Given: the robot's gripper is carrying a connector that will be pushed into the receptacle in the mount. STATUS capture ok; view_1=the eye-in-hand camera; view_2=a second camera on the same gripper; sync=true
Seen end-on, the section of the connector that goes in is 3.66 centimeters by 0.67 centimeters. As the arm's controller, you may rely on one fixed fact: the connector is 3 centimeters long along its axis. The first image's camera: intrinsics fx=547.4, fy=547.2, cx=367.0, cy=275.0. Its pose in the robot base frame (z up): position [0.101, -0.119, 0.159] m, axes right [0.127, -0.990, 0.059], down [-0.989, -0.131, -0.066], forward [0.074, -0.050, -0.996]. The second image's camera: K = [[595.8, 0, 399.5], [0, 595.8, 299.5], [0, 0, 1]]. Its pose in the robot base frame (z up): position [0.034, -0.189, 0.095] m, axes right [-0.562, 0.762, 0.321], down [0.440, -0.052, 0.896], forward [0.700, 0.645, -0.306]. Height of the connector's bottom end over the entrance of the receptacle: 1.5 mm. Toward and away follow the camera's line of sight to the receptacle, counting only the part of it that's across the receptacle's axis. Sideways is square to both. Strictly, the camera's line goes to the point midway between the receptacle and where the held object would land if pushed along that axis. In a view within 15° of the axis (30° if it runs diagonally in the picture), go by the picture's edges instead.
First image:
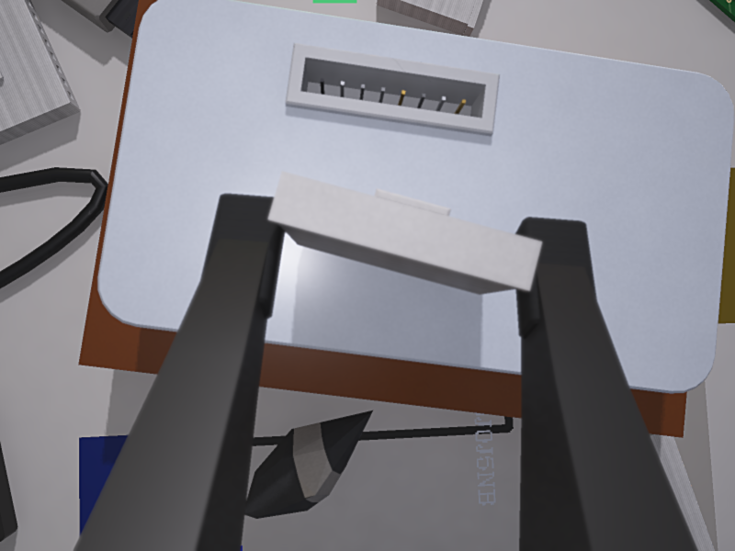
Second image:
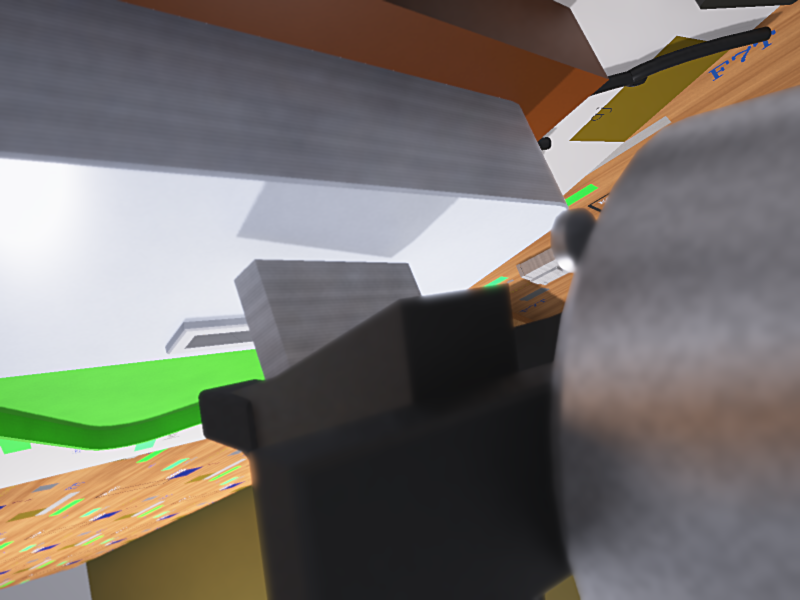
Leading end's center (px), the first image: (392, 253)
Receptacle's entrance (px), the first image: (394, 87)
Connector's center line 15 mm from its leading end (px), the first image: (398, 243)
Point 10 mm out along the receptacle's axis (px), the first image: (400, 65)
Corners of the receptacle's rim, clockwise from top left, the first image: (305, 57), (486, 84), (482, 118), (300, 91)
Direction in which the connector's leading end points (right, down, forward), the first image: [-0.01, 0.07, 1.00]
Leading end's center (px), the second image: (330, 269)
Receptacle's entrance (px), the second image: (270, 334)
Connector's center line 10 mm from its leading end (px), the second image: (348, 319)
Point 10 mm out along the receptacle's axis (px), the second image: (282, 375)
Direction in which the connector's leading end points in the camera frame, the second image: [-0.36, -0.89, 0.28]
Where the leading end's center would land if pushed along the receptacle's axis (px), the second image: (327, 262)
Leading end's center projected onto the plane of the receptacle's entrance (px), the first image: (392, 254)

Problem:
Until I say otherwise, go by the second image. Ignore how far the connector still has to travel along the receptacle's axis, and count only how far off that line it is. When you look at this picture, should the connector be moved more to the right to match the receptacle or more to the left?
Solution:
left

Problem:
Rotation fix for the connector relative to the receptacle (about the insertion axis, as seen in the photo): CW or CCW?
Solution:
CCW

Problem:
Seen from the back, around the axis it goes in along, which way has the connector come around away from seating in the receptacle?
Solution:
Clockwise

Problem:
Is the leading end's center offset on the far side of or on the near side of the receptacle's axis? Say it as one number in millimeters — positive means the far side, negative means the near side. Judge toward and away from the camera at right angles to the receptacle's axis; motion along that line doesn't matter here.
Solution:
-30.3

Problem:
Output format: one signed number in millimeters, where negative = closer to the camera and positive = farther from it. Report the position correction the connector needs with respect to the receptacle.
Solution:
30.3

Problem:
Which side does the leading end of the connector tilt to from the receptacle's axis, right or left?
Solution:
Left

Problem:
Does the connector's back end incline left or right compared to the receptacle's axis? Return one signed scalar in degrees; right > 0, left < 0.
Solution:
2

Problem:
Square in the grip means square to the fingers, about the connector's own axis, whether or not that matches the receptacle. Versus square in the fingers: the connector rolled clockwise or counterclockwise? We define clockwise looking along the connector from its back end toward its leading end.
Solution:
Clockwise

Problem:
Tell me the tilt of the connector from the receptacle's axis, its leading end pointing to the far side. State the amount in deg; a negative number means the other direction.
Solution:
-1

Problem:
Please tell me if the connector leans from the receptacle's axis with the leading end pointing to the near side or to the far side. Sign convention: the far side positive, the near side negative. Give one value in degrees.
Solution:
-1
